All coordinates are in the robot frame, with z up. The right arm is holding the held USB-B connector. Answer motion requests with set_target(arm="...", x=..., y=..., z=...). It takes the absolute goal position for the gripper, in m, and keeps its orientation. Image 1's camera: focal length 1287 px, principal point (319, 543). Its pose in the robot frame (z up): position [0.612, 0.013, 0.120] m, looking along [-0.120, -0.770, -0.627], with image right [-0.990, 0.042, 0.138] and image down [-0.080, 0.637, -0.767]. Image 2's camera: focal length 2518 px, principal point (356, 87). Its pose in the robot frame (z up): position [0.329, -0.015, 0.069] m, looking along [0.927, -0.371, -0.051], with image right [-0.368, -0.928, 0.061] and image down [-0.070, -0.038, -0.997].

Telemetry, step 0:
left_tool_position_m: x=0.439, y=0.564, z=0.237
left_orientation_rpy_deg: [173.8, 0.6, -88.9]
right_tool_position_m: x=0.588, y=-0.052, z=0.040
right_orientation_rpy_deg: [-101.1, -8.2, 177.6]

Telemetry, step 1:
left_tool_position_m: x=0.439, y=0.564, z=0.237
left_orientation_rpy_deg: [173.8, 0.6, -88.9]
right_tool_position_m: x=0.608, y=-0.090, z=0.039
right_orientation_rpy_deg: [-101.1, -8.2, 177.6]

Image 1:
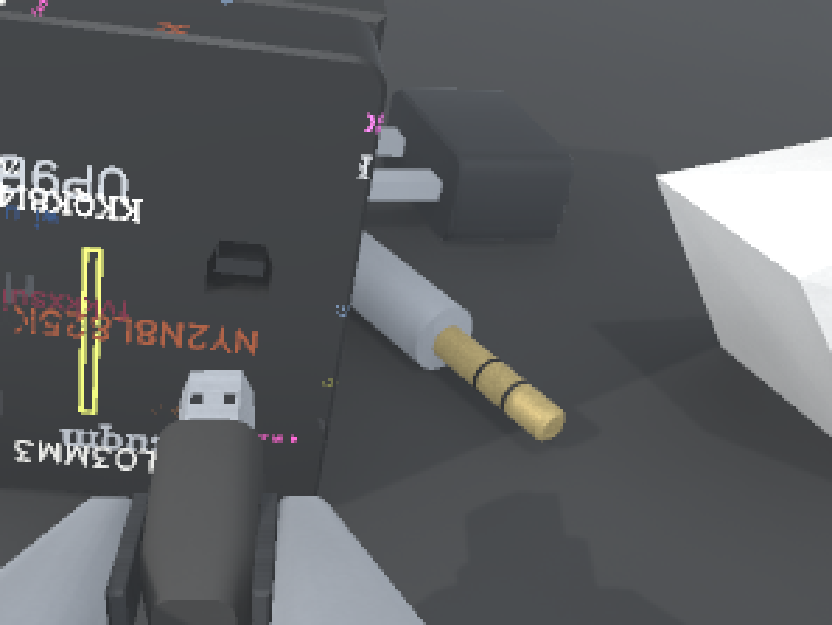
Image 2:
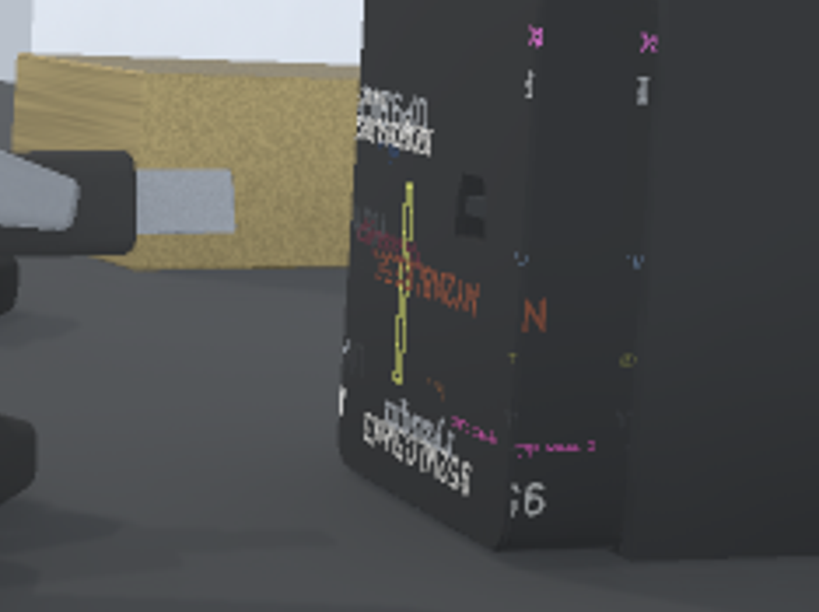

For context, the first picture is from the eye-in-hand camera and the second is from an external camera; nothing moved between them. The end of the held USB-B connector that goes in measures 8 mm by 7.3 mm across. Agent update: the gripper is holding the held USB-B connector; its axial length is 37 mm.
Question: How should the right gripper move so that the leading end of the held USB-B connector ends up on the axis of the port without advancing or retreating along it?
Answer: set_target(arm="right", x=0.606, y=-0.090, z=0.039)
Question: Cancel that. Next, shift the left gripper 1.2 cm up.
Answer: set_target(arm="left", x=0.439, y=0.564, z=0.249)
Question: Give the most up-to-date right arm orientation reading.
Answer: [-101.1, -8.2, 177.6]
